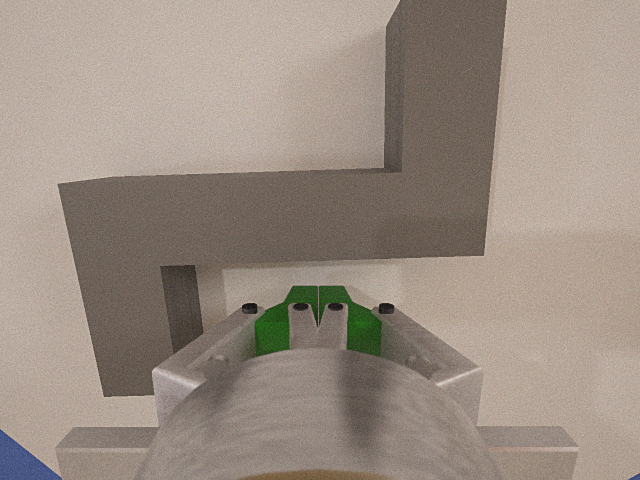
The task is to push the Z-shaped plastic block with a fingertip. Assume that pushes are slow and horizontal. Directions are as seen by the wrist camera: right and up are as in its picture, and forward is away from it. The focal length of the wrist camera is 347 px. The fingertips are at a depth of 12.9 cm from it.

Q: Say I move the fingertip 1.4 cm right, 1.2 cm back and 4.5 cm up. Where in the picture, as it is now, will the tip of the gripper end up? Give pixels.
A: (358, 186)

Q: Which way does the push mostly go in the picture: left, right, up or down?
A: up

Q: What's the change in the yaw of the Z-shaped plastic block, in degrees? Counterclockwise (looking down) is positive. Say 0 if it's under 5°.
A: 7

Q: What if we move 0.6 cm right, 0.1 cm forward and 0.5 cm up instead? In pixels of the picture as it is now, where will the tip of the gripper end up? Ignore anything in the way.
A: (334, 298)

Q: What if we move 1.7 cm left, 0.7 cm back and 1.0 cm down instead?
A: (270, 345)

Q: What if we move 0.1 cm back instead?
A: (318, 312)
